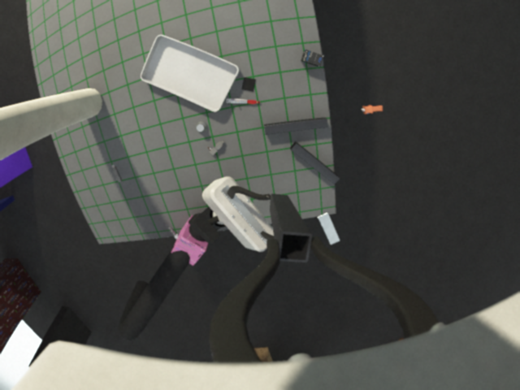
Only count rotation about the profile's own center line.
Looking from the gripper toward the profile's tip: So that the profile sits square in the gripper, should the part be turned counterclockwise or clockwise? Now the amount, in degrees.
Counterclockwise, 7.1°
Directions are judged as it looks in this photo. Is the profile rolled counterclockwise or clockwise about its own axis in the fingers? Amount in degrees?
Clockwise, 7.1°
